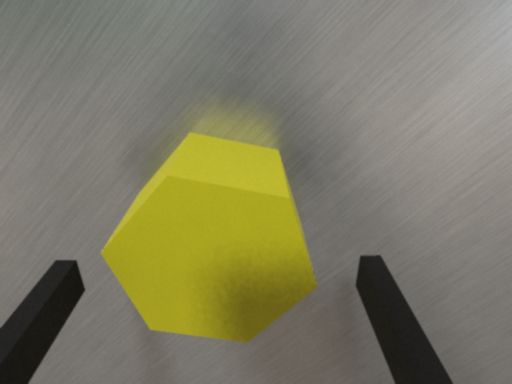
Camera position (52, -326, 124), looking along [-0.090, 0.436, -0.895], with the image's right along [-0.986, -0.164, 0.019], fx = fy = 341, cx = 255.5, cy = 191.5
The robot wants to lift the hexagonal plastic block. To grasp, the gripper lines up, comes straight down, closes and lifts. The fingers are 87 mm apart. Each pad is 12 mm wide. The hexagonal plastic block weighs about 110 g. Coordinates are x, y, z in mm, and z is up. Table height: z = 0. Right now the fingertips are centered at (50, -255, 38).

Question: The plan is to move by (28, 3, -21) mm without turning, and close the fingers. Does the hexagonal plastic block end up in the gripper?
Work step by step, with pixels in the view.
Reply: Open fingertips: (30, 233) and (266, 230)
Their height above the table: 17 mm
Way in: a finger hits the hexagonal plastic block at (273, 257).
Answer: No
